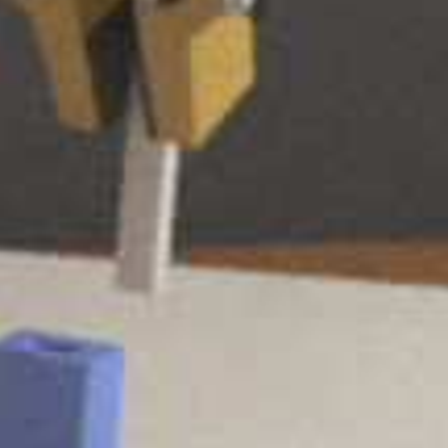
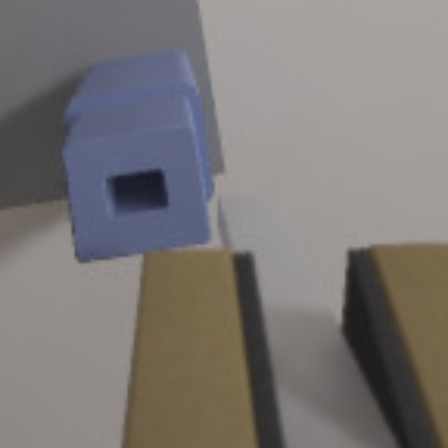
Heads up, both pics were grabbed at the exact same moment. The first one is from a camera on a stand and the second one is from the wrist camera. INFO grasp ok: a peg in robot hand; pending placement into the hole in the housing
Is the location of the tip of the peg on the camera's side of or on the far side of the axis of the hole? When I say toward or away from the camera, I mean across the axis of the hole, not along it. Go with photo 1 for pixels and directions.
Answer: camera's side
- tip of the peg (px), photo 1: (139, 290)
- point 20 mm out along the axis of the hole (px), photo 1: (64, 223)
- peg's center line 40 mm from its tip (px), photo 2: (323, 428)
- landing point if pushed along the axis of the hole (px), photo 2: (236, 182)
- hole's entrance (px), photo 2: (135, 193)
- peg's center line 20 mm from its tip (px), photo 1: (150, 165)
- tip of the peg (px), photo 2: (246, 212)
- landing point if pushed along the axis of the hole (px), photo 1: (132, 362)
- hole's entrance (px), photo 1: (54, 346)
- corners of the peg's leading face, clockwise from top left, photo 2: (217, 195), (275, 193), (276, 229), (218, 231)
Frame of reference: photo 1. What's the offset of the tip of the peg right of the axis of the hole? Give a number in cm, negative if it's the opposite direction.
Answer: 1.26
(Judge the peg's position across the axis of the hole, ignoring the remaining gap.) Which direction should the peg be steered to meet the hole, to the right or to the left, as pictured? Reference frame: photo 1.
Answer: It should be steered to the left.
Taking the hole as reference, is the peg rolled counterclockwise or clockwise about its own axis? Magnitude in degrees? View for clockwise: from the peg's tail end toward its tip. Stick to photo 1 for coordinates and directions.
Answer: clockwise, 7°
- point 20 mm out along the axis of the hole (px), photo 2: (131, 254)
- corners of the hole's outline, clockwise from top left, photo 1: (25, 344), (38, 338), (83, 347), (71, 353)
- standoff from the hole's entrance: 1.15 cm
